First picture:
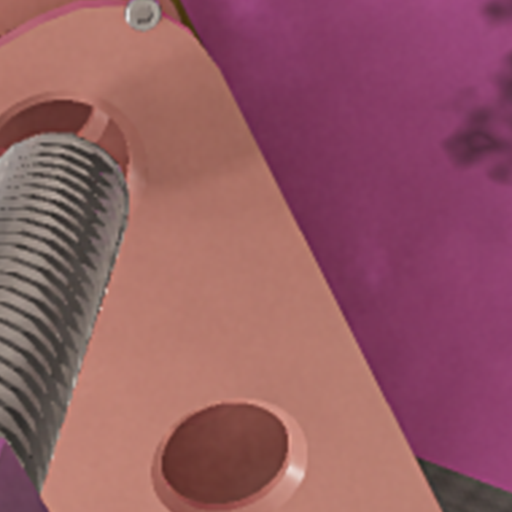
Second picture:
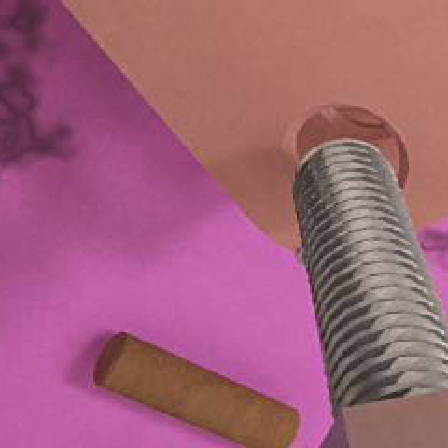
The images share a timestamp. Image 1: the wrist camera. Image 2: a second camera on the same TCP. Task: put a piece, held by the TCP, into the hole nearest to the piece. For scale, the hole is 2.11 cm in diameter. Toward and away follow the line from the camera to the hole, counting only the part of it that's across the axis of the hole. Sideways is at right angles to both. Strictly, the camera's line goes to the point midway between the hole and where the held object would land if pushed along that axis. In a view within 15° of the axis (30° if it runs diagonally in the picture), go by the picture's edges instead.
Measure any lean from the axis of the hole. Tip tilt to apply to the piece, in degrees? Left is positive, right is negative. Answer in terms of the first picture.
+17°
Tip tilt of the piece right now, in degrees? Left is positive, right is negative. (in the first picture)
-17°
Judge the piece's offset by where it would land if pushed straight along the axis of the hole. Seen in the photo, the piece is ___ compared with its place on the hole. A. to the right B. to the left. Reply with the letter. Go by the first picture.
B
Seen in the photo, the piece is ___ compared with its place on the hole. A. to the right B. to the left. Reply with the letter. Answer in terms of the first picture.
B
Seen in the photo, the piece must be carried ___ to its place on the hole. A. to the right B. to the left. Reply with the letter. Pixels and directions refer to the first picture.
A
